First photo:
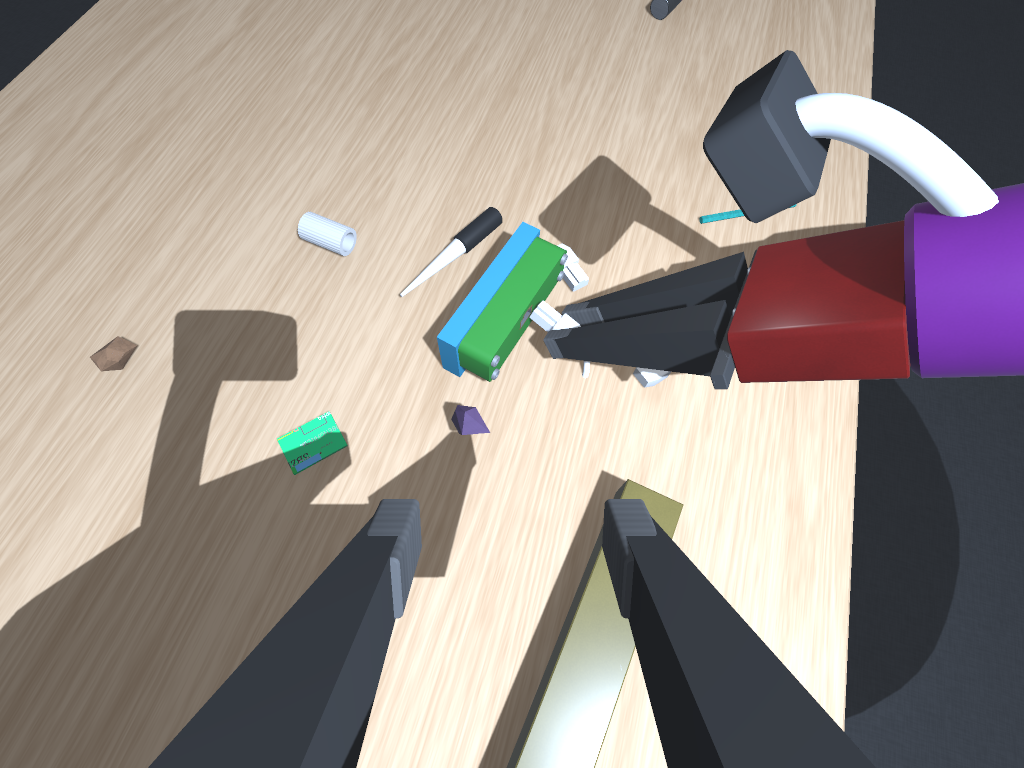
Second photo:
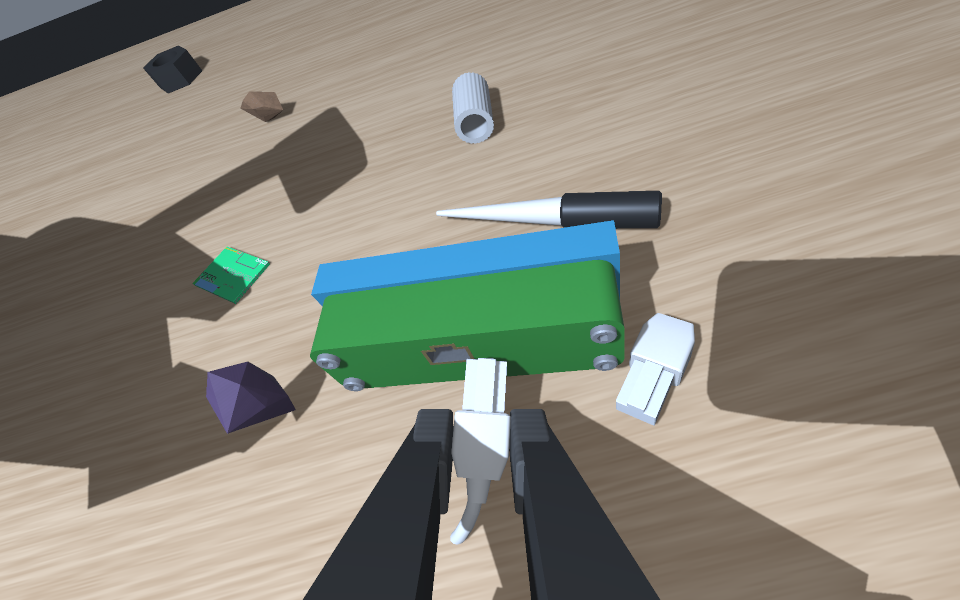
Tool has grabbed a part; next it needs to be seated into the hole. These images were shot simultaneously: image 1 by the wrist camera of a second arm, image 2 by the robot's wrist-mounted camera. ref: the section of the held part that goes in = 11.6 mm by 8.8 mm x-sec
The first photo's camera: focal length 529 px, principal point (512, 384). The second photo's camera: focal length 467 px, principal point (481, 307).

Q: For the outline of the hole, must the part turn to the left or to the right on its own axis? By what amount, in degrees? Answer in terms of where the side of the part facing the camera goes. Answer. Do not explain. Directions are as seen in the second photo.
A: Left, 14°
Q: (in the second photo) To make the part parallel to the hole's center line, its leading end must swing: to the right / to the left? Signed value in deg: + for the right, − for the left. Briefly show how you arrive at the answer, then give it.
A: Leading end at (486, 362)
30 mm back along its center line: (479, 470)
If it were straight, that would be at (484, 466)
The difference has a component of 4.2 px to the left
At about 3.76 px/mm, that's 4.2 / 3.76 = 1.1 mm
Its rear end leans asin(1.1 / 30) = 2° that way, so its leading end points to the right
Final answer: -2
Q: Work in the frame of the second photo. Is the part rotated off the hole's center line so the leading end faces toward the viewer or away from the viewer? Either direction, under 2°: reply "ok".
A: Toward
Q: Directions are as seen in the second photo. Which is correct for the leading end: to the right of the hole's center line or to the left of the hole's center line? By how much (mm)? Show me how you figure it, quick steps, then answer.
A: Leading end at (486, 362), hole at (448, 355)
Gap along the axis ≈ 1.2 mm
Pushed straight in, it lands at (486, 358)
Its miss has a component of 38.5 px to the right
Scale that way ≈ 3.4 px/mm
Offset = 38.5 / 3.4 = 11.3 mm
Final answer: Right, 11.3 mm
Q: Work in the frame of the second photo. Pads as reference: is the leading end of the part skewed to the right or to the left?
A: Right
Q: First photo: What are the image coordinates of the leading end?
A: (536, 308)
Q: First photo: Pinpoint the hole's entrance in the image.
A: (525, 317)
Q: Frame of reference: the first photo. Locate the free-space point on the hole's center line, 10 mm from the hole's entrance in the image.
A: (540, 324)
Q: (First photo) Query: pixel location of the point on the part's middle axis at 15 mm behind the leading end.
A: (555, 324)
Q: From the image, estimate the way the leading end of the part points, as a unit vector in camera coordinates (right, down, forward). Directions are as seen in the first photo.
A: [-0.78, -0.63, 0.01]
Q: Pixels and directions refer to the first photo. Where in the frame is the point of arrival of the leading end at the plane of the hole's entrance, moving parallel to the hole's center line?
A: (534, 307)
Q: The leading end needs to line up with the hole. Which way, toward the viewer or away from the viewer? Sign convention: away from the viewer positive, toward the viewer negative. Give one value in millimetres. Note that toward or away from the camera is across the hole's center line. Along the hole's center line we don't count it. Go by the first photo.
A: -8.8
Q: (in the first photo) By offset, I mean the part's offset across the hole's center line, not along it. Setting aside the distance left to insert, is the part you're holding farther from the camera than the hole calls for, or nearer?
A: Farther
